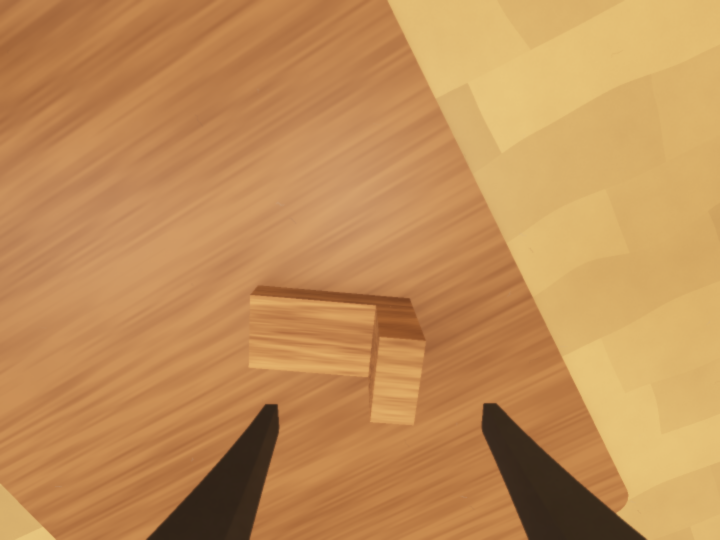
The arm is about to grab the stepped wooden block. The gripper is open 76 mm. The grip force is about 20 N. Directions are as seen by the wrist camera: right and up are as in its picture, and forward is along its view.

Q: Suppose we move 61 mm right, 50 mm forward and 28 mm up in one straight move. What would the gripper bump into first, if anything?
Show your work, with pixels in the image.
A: Path of the gripper's tip: (380, 415) to (497, 323)
Height above the table: 83 mm to 27 mm
After 52 mm, a finger hits the stepped wooden block at (376, 373).
Answer: The stepped wooden block
